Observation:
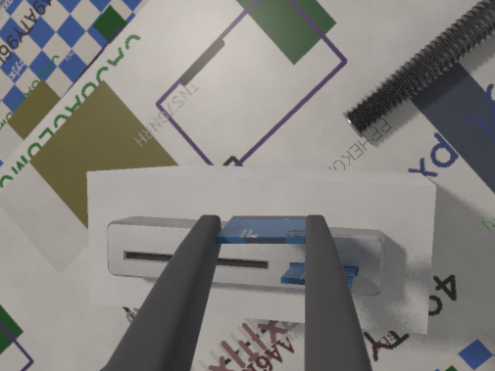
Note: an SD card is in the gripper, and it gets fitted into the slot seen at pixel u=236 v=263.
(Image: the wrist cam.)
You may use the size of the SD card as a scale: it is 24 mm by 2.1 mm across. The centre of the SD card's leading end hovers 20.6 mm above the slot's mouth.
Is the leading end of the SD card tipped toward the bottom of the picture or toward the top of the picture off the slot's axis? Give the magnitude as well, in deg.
3° up
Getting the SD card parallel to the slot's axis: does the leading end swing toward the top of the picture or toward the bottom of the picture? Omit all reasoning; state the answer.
Down
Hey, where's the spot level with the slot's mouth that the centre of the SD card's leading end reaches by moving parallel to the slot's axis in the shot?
(283, 211)
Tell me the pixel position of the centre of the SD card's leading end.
(269, 218)
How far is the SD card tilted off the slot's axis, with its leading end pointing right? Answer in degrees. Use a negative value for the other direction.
-10
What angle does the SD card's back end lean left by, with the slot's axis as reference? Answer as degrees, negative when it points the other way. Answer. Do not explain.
-10
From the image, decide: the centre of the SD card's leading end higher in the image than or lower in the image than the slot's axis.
Higher
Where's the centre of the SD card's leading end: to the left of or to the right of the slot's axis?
Right
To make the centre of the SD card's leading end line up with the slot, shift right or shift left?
Left
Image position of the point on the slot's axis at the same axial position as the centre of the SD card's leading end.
(217, 276)
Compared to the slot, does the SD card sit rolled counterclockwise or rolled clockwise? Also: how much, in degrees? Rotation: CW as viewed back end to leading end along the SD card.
1° counterclockwise
